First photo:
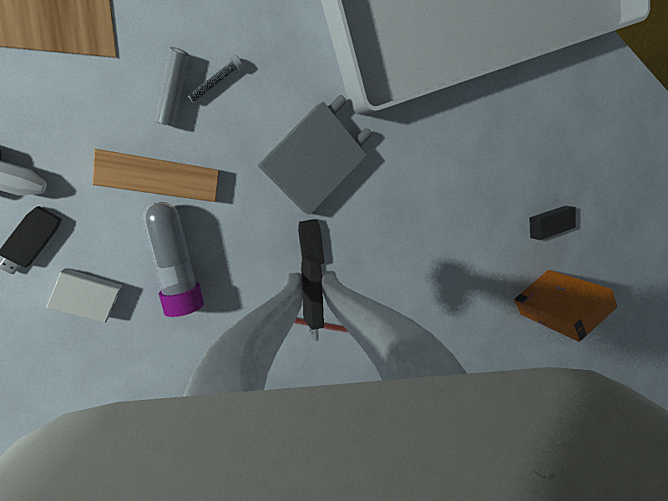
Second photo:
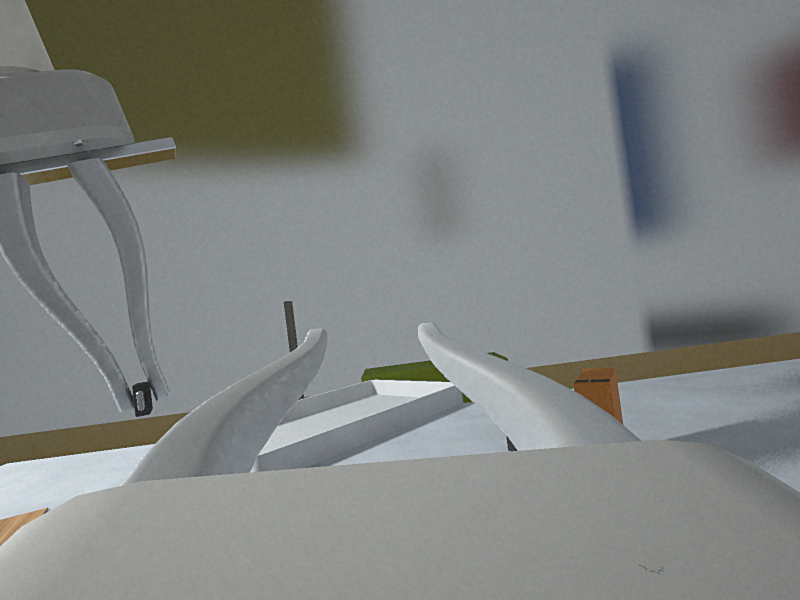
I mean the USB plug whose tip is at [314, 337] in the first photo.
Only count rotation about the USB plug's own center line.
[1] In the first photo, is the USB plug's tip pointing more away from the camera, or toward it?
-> away

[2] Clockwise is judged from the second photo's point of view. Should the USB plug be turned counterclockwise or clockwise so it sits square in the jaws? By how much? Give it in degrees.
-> counterclockwise, 14 deg

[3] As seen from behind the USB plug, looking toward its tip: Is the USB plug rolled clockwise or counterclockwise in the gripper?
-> counterclockwise
